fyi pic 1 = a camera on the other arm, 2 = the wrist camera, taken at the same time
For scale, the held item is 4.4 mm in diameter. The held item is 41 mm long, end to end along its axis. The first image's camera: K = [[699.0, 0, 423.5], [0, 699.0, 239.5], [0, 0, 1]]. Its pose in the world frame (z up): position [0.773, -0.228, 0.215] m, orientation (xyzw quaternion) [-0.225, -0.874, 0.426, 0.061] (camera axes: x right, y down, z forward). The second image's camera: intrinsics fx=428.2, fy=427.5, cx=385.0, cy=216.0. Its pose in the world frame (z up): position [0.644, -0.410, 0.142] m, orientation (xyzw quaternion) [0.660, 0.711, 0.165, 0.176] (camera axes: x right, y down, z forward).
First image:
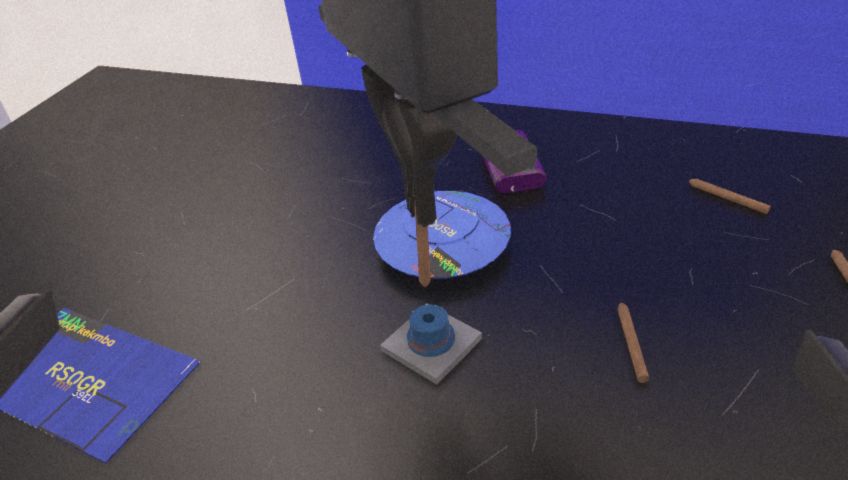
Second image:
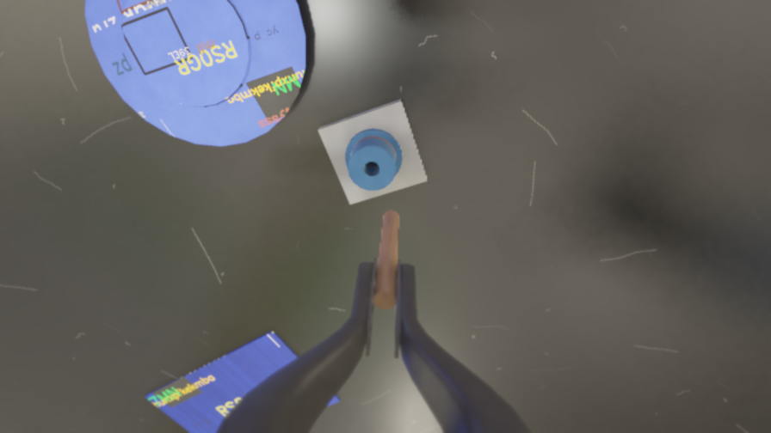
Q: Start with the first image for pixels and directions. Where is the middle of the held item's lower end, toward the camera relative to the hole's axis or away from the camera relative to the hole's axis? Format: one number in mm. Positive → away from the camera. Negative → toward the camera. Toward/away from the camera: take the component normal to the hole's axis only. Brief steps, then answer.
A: The first image: tip at (425, 285), hole at (428, 317)
The second image: tip at (391, 213), hole at (371, 169)
Let g be the gap along the axis, d the offset away from the first image's camera, and s the offset to the right in the first image
s ≈ 0.1 mm
In the first image it looks 12.3 mm out along the axis: 0.7 g + 0.71 d = 12.3
In the second image it looks 7.5 mm across the axis (right is positive): -0.96 d + 0.28 s = 7.5
Solving: g = 25.5 mm, d = -7.8 mm
So: -7.8

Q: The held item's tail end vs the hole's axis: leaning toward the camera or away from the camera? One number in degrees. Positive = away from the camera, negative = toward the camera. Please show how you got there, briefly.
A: Tip at (425, 285)
20 mm back along its center line: (422, 243)
If it were straight, that would be at (420, 244)
The difference has a component of 1.2 px away from the camera
At about 1.75 px/mm, that's 1.2 / 1.75 = 0.7 mm
Its tail end leans asin(0.7 / 20) = 2° that way, so its tip points toward the camera
So: +2
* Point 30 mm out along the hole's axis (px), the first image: (422, 262)
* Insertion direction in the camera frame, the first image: [0.09, 0.77, 0.63]
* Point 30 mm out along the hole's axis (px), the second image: (364, 210)
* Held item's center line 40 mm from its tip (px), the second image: (385, 296)
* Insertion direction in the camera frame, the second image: [0.03, -0.47, 0.88]
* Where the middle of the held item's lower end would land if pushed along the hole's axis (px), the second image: (392, 178)
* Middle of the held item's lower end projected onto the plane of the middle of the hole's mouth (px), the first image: (430, 331)

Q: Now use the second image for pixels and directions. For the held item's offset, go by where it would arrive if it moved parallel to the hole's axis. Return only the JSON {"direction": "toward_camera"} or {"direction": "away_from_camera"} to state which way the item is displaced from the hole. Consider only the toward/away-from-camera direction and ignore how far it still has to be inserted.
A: {"direction": "away_from_camera"}
